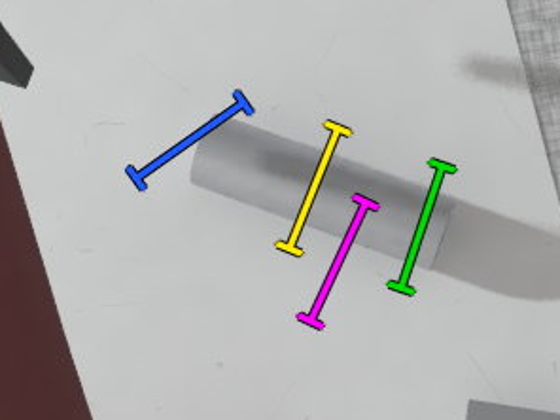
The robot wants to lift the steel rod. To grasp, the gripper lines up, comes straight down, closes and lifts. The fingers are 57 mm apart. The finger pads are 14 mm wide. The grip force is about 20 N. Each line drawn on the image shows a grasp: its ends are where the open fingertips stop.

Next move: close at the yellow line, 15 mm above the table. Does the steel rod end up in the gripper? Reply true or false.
true
